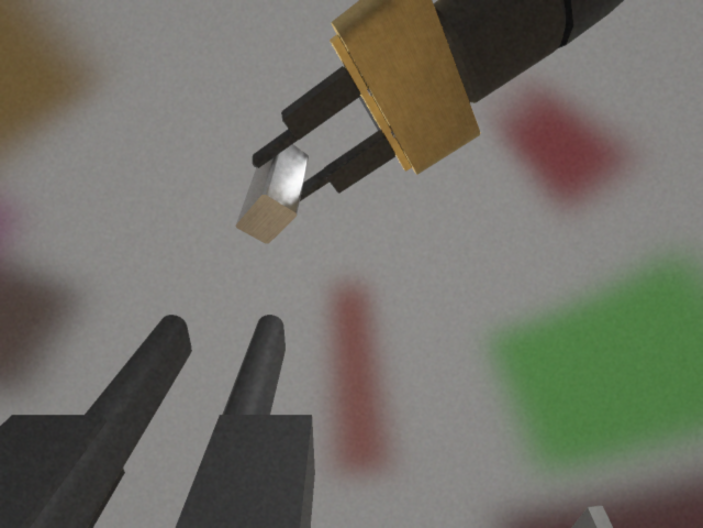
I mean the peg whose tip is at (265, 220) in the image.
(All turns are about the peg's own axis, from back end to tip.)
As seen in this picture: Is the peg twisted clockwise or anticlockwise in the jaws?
anticlockwise

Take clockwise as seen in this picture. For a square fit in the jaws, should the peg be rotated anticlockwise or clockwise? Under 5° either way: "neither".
clockwise

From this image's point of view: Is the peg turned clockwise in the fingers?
no

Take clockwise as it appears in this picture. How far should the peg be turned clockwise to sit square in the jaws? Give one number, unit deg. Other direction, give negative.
+19
